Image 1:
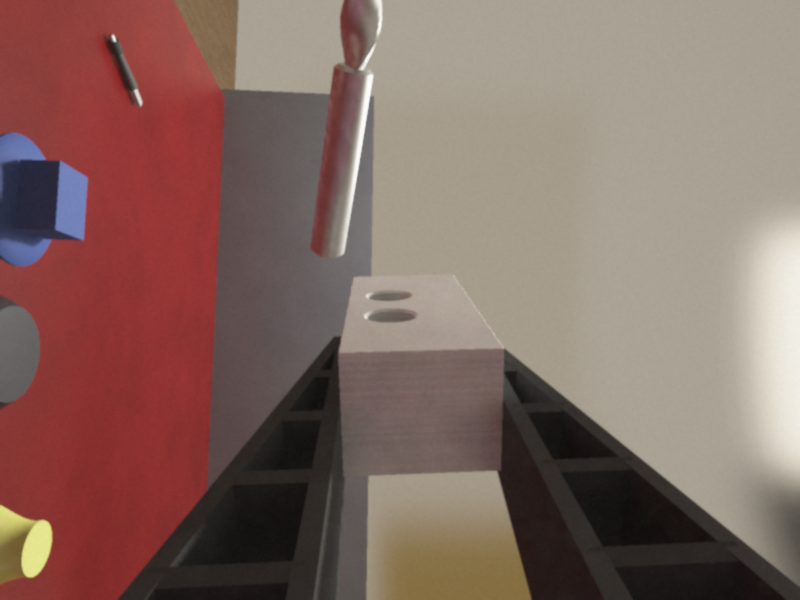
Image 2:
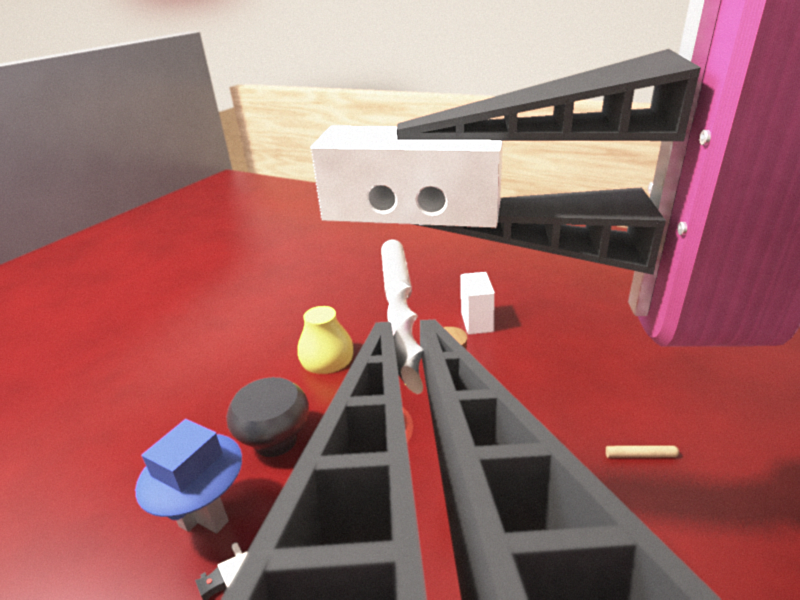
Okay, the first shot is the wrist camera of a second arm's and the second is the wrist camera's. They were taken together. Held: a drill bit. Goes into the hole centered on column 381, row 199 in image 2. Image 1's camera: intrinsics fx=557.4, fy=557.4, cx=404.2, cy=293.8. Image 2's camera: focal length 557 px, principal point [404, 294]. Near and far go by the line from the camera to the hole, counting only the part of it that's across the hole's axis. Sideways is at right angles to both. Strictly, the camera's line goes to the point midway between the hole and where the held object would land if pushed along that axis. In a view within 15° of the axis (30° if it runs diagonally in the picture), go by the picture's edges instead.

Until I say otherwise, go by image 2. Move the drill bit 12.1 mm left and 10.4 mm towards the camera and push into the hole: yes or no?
No. Tilt the drill bit's rear end 9° left and 17° away from the camera, pivoting on its leading end. Then make that move, and guide it straight in.
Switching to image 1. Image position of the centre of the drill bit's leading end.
[326, 252]
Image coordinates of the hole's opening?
[389, 295]
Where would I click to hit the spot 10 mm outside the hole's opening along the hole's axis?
[388, 256]
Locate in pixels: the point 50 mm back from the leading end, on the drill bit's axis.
[360, 24]
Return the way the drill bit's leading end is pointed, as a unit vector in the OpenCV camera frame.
[-0.20, 0.86, 0.47]
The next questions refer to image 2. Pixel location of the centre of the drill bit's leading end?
[392, 249]
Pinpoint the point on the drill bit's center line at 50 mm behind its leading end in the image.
[400, 302]
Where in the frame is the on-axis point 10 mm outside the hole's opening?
[375, 210]
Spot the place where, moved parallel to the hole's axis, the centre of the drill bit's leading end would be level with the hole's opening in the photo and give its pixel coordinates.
[399, 234]
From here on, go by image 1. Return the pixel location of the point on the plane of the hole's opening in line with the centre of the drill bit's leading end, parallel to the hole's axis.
[329, 302]
